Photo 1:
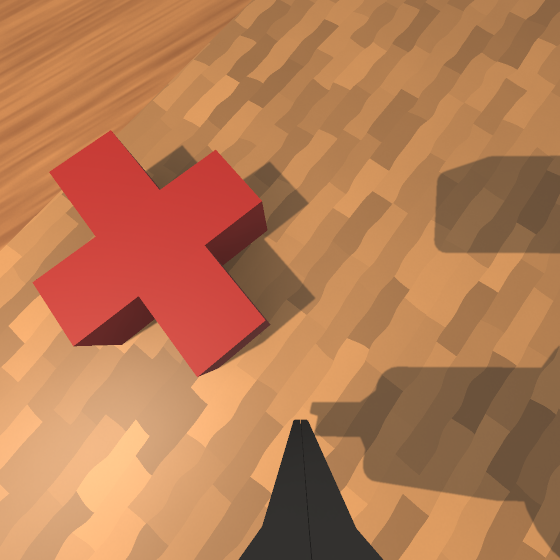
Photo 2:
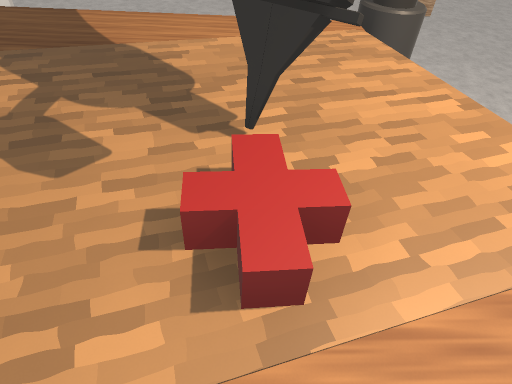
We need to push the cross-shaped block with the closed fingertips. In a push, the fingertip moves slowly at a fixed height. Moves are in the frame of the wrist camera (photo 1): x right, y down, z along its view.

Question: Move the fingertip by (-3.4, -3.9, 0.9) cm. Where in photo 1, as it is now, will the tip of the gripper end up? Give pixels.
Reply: (214, 313)

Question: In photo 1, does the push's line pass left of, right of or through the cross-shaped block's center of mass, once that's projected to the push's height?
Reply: Through it

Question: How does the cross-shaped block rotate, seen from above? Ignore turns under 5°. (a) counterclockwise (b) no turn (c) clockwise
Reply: b

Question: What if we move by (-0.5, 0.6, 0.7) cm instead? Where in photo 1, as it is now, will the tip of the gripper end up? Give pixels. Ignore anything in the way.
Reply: (287, 428)
